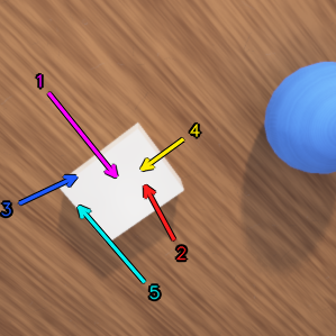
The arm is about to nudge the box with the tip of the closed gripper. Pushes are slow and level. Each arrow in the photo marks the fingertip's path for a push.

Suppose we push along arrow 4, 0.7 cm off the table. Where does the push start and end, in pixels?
From [182, 139] to [142, 168]

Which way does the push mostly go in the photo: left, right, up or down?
left

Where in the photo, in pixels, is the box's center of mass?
[122, 183]

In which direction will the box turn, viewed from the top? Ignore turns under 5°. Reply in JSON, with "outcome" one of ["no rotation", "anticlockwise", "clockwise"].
{"outcome": "no rotation"}
